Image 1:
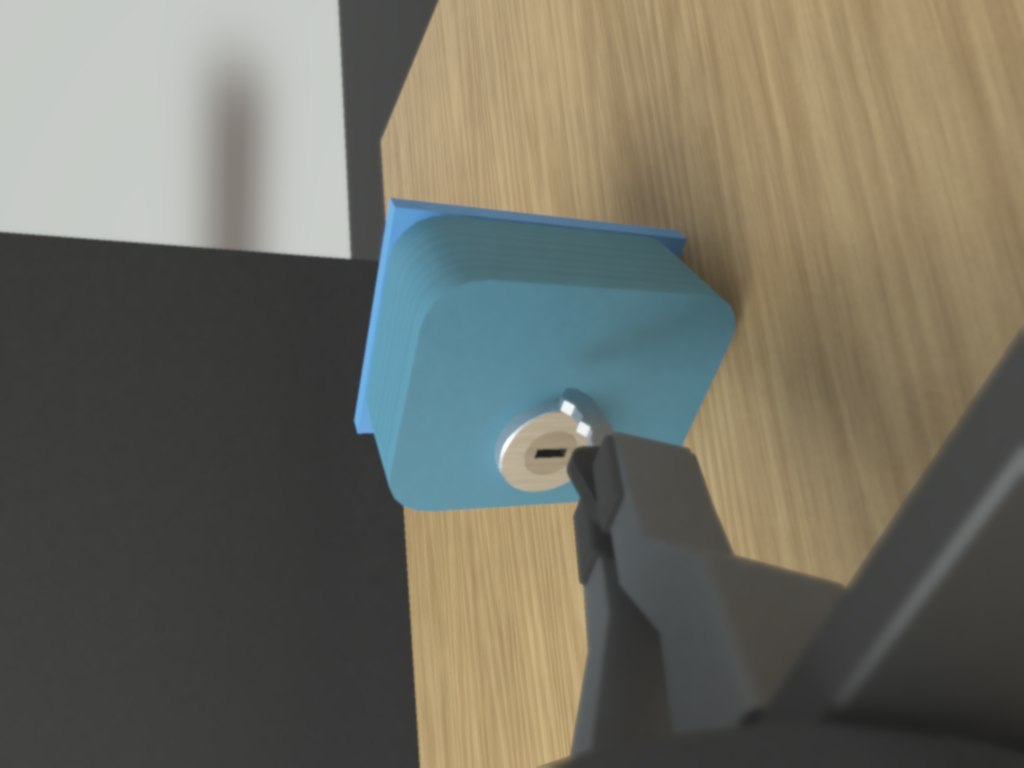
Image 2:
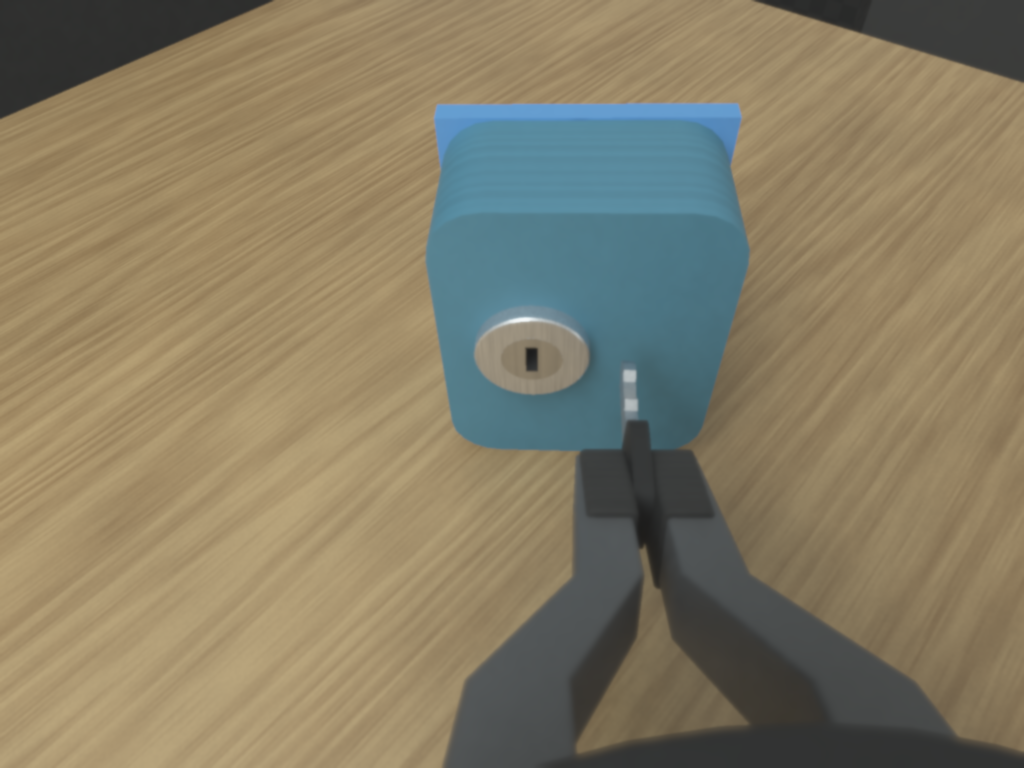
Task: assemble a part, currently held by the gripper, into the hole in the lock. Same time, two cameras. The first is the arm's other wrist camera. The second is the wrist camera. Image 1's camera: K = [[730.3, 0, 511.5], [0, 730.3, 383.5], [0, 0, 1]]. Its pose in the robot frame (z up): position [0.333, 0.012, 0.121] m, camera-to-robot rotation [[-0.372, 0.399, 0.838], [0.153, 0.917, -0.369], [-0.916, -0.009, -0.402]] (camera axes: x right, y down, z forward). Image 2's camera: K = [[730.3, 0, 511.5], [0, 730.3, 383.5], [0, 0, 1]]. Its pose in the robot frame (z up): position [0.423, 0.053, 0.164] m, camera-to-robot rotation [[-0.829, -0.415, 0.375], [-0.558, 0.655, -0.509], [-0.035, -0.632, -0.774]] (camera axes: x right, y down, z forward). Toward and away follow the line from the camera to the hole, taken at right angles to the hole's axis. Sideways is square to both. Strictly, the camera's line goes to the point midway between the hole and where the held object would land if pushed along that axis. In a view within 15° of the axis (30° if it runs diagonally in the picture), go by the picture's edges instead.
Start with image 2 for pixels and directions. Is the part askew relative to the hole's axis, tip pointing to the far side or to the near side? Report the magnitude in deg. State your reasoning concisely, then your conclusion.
If it were straight, the part would be seen about 49° from end-on
It's seen about 48° from end-on
Its tail end leans 49 - 48 = 1° to the near side, so its tip points to the far side
=> Far side, 1°

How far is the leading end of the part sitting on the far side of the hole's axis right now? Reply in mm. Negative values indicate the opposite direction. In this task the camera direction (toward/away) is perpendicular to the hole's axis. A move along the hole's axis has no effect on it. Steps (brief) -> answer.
Image 2: tip at (626, 364), hole at (531, 359)
Image 1: tip at (569, 392), hole at (550, 453)
Let g be the gap along the axis, d the offset away from image 2's camera, and s the offset to the right in image 2
s ≈ 20.6 mm
In image 2 it looks 0.1 mm out along the axis: 0.75 g + 0.65 d - 0.06 s = 0.1
In image 1 it looks 9.9 mm across the axis (right is positive): 0.82 d + 0.57 s = 9.9
Solving: g = 3.7 mm, d = -2.2 mm
=> -2.2

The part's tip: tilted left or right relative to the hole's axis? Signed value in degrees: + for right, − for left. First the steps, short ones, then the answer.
Tip at (626, 364)
30 mm back along its center line: (634, 484)
If it were straight, that would be at (634, 485)
The difference has a component of 0.3 px right
At about 5.4 px/mm, that's 0.3 / 5.4 = 0.1 mm
Its tail end leans asin(0.1 / 30) = 0° that way
=> 0

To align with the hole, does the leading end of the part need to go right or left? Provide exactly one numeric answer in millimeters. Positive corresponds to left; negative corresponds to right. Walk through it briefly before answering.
Tip at (626, 364), hole at (531, 359)
Gap along the axis ≈ 3.6 mm
Pushed straight in, it lands at (626, 351)
Its miss has a component of 94.3 px right
Scale that way ≈ 4.59 px/mm
Offset = 94.3 / 4.59 = 20.5 mm
=> 20.5
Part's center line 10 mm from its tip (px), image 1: (586, 421)
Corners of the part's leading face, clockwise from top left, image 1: (566, 387), (575, 388), (572, 397), (562, 397)
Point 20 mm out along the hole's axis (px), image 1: (584, 513)
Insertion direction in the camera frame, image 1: [-0.32, -0.58, 0.75]
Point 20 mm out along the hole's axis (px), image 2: (528, 433)
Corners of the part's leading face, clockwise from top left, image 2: (621, 360), (633, 360), (632, 368), (620, 367)
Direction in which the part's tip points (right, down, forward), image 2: [0.05, -0.76, 0.64]
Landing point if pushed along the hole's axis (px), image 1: (563, 383)

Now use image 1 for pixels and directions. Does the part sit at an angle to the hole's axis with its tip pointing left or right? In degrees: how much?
Right, 1°

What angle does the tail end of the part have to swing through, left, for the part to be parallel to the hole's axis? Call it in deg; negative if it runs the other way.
-1

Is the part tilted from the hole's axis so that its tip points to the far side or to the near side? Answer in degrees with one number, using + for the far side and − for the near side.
1
